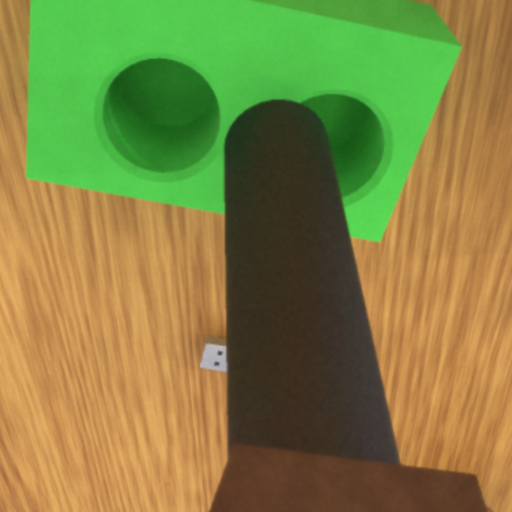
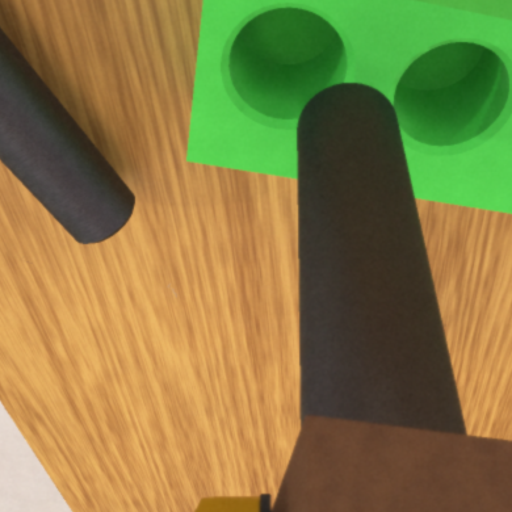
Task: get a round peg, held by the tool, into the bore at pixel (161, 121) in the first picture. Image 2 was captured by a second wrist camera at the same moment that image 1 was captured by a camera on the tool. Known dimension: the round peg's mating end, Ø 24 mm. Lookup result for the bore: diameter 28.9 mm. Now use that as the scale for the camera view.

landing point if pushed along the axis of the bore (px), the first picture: x=272, y=123
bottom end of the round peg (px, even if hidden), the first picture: x=275, y=144
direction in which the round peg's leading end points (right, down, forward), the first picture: [0.01, -0.71, 0.70]
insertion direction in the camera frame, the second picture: [0.00, -0.76, 0.65]
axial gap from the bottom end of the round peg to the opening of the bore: 12 mm
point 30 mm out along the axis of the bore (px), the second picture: x=473, y=174
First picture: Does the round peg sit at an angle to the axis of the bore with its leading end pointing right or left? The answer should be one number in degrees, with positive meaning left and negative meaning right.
0.4
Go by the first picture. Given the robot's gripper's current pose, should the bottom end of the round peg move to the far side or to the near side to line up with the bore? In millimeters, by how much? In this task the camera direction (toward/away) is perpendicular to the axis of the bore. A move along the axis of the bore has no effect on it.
0 mm
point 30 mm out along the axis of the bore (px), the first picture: x=151, y=181
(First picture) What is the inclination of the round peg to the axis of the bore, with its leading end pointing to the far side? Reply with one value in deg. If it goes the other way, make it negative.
-3.7
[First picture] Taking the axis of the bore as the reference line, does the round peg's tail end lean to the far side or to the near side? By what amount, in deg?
far side, 3.7°
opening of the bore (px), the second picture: x=452, y=101
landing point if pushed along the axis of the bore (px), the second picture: x=343, y=100
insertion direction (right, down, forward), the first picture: [0.01, -0.67, 0.75]
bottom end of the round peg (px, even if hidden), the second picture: x=346, y=126
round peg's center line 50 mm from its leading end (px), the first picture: x=291, y=284
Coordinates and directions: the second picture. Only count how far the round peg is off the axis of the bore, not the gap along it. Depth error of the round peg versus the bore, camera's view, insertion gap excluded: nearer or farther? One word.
nearer
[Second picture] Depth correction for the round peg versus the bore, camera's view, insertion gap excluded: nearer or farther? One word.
farther
